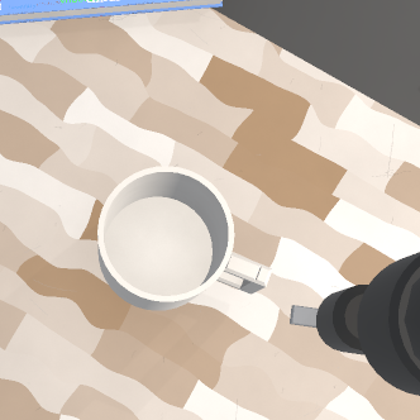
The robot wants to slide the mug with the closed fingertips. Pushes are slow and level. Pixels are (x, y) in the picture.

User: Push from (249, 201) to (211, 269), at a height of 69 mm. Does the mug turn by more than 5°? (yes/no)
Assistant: yes
